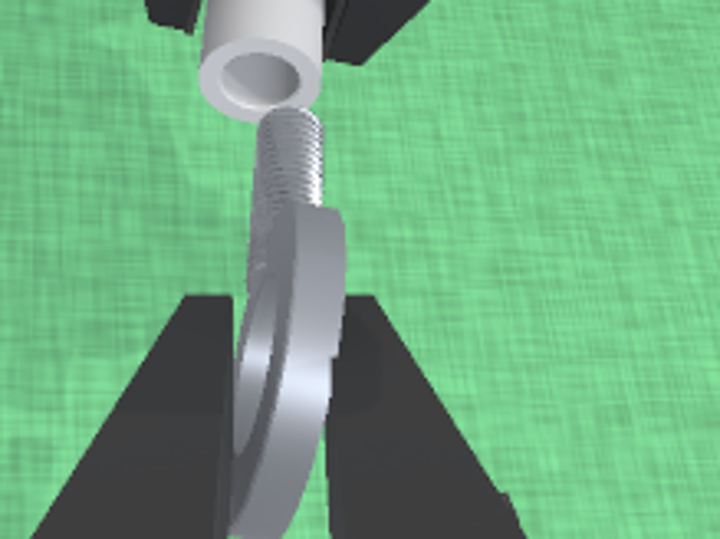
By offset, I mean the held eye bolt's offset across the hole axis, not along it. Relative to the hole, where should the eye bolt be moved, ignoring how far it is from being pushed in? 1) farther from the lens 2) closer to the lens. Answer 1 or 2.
2
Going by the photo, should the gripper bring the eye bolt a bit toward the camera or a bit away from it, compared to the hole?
A bit toward the camera, 1.7 mm.
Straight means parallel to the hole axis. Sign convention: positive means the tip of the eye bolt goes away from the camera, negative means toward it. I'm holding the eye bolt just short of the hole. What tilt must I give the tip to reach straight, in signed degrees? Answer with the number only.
-7
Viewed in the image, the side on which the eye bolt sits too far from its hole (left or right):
Right
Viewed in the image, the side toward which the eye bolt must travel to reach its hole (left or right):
Left
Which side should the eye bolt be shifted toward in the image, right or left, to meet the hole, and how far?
Left, 4.0 mm
